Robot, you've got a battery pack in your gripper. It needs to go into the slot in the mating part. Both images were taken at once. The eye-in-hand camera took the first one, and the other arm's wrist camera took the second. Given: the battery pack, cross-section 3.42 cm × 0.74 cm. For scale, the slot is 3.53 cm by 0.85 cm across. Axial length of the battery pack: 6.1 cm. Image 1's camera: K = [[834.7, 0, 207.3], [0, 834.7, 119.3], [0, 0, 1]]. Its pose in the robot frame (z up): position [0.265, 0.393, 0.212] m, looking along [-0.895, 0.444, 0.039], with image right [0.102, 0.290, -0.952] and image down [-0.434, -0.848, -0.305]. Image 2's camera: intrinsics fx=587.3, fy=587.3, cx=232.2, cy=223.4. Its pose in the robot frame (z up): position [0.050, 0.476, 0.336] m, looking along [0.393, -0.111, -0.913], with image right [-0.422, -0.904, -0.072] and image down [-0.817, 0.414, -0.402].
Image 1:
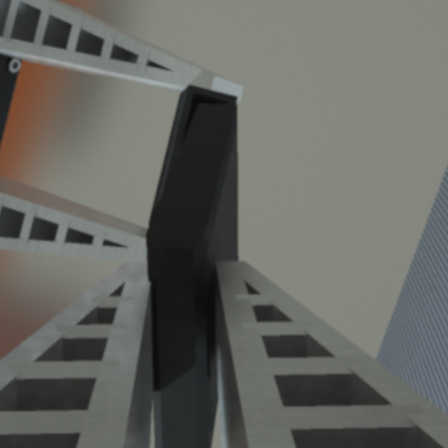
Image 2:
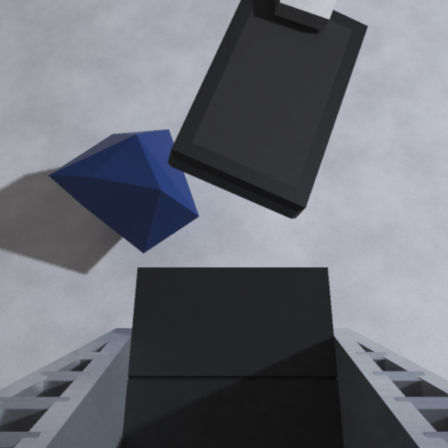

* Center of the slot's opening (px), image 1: [193, 171]
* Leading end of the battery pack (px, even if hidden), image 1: [219, 184]
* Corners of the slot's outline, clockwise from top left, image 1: [193, 92], [229, 101], [193, 251], [157, 243]
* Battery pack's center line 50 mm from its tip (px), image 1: [188, 315]
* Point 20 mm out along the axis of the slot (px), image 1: [199, 177]
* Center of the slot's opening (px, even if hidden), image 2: [232, 279]
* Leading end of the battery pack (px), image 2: [233, 189]
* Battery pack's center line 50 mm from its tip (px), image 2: [296, 34]
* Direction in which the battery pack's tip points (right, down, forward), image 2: [-0.34, 0.86, -0.38]
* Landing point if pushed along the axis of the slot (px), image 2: [233, 286]
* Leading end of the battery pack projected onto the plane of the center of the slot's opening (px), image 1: [210, 177]

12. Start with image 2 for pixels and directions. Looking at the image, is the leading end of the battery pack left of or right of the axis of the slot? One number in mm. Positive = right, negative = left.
0.3

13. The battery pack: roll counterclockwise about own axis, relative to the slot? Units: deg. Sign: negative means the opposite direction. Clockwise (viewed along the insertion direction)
14

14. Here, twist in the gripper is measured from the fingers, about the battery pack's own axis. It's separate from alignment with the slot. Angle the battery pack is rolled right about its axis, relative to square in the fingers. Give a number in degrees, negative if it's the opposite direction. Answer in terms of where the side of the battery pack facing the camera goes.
1

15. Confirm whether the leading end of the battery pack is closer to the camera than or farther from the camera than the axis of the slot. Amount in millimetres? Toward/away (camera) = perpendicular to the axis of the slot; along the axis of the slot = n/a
Farther, 3.9 mm

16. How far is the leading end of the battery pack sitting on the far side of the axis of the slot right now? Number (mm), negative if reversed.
3.9

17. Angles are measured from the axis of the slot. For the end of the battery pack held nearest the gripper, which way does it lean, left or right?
right

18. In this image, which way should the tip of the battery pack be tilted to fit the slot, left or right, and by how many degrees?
Right, 20 degrees

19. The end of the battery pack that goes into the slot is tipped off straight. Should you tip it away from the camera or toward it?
toward

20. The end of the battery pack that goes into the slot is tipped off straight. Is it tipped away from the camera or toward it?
away
